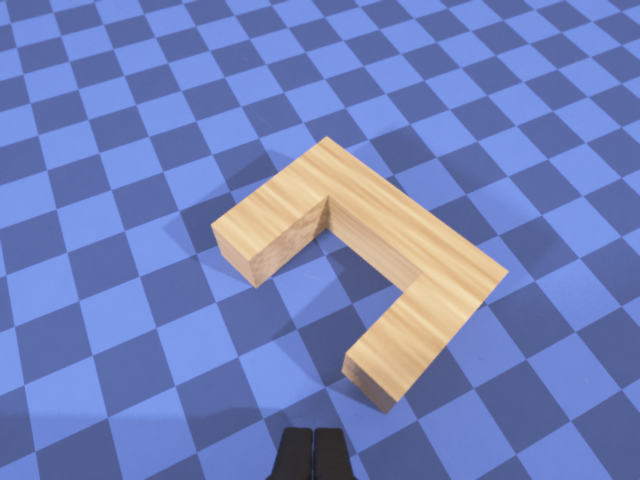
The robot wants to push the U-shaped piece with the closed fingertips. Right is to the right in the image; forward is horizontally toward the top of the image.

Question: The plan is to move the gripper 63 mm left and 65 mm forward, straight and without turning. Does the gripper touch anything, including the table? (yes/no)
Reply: no

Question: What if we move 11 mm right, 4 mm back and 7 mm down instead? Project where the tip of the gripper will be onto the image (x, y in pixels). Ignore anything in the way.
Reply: (347, 467)
